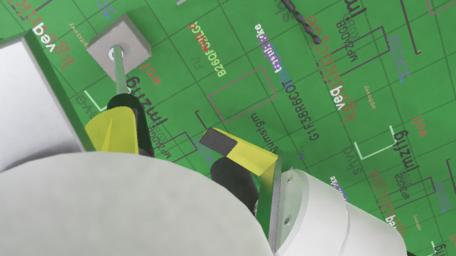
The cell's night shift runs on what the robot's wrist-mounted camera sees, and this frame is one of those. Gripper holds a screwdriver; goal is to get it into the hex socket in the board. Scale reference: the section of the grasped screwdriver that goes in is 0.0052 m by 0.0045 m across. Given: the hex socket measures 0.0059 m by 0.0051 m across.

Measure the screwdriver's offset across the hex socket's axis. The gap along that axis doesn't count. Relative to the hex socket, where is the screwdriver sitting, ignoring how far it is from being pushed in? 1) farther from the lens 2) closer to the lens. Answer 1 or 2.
2

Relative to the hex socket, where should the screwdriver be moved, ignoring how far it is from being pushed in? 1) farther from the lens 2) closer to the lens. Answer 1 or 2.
1

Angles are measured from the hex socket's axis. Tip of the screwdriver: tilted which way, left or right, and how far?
6° to the left

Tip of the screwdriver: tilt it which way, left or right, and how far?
6° to the right

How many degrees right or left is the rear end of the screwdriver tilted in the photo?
6° right.

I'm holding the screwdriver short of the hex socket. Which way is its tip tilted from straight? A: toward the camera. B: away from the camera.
B

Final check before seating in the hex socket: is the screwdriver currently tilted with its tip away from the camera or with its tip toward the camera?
It is tilted with its tip 2° away from the camera.
